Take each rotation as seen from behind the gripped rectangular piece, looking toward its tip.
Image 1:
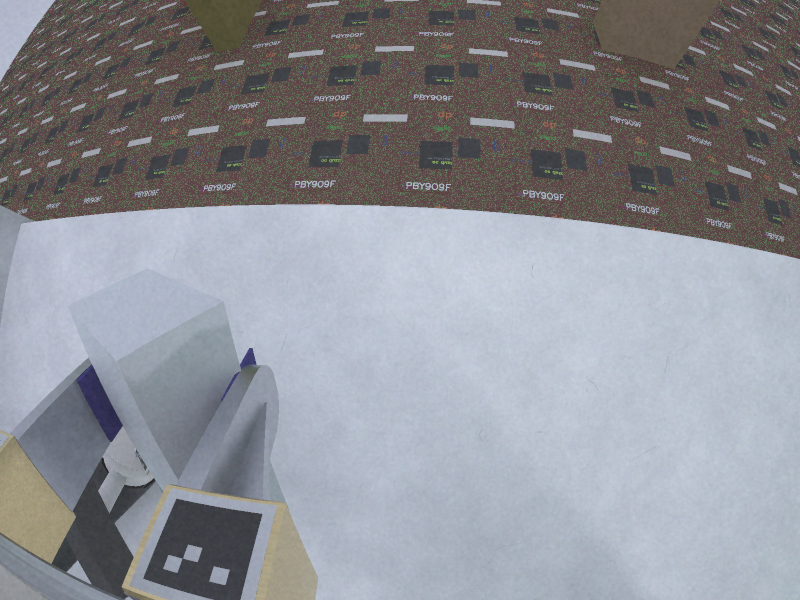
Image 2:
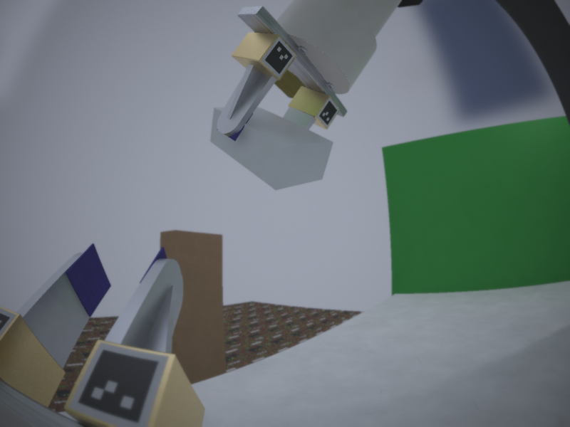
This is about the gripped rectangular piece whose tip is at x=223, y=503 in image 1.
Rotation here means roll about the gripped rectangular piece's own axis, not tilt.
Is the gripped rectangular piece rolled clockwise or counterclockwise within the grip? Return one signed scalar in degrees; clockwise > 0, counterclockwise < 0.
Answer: 30

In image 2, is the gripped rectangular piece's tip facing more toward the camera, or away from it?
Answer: toward

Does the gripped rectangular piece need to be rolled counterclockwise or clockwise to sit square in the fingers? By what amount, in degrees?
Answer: counterclockwise, 30 deg
